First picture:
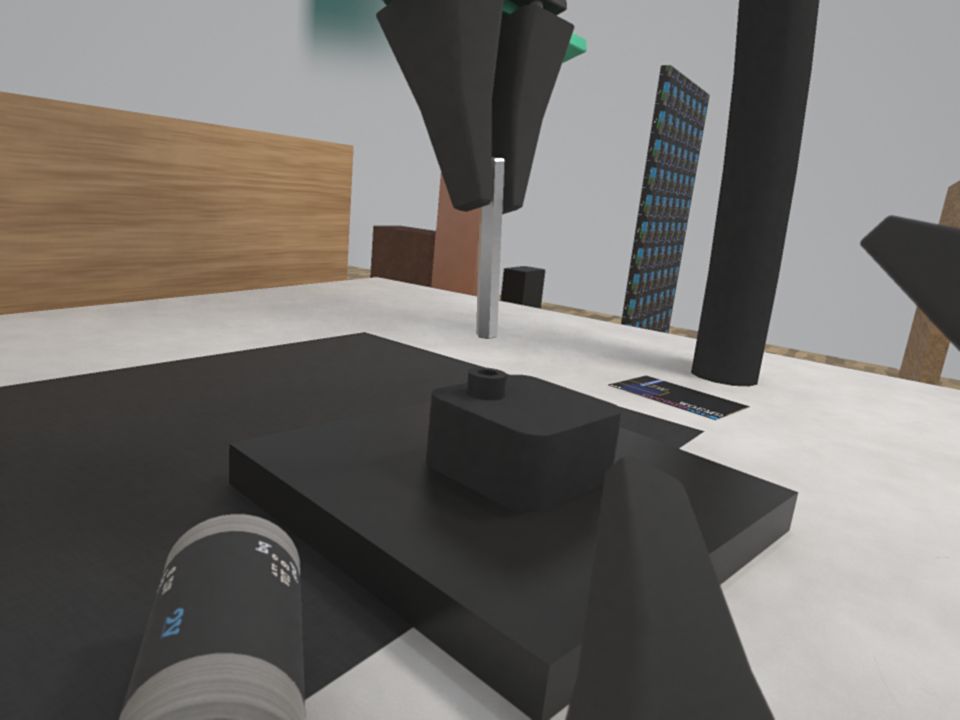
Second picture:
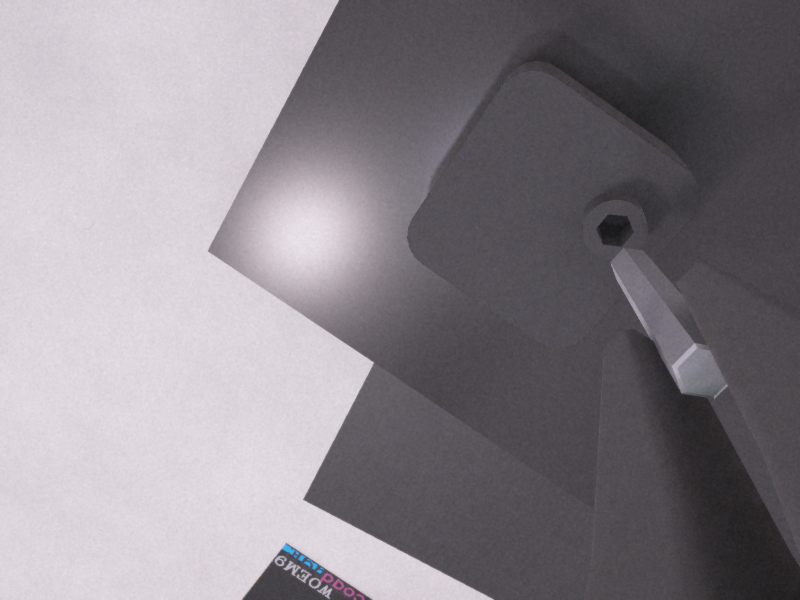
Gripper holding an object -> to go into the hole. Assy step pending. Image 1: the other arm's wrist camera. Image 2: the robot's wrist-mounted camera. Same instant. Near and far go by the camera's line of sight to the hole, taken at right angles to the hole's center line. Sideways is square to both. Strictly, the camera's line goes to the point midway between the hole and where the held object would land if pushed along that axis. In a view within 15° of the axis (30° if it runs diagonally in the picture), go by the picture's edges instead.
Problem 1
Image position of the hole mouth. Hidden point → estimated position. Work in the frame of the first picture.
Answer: (487, 372)

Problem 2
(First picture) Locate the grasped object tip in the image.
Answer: (486, 336)

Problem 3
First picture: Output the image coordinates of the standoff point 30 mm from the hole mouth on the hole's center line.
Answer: (495, 302)

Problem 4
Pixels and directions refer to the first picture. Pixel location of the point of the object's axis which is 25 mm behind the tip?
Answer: (488, 278)

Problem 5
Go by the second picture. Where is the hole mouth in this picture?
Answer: (614, 230)

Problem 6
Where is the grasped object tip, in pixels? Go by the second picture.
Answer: (629, 264)

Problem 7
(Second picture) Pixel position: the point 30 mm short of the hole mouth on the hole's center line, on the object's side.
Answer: (624, 269)

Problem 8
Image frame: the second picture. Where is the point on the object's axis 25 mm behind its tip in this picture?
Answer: (647, 290)

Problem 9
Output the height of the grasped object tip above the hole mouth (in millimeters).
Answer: 14.6 mm

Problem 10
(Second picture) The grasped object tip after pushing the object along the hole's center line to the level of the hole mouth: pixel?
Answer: (624, 246)

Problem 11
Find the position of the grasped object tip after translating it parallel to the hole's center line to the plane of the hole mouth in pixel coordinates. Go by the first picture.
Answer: (483, 369)

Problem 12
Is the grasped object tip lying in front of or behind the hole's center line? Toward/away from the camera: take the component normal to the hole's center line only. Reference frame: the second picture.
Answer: Behind

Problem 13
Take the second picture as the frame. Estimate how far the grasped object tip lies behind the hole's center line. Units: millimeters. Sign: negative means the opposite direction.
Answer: 4.9

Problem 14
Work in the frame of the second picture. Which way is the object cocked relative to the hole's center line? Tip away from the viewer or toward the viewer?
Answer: Away

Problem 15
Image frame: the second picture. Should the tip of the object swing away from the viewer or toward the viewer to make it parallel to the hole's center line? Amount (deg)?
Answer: Toward, 6 degrees

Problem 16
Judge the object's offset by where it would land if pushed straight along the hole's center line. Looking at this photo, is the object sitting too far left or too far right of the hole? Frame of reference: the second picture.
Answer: It's sitting too far right.

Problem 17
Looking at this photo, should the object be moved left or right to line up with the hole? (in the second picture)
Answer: It should be moved left.

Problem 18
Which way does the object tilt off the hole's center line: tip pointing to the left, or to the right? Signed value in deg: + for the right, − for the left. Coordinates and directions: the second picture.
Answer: -5

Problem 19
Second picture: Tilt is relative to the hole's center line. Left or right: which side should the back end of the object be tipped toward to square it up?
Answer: Left

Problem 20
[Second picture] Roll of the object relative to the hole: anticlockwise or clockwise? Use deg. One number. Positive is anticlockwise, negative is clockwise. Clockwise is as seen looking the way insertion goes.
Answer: -3

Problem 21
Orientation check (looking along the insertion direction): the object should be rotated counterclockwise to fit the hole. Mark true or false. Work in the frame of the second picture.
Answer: True

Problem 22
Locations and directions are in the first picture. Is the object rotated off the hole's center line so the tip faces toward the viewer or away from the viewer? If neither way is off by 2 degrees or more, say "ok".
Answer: Away
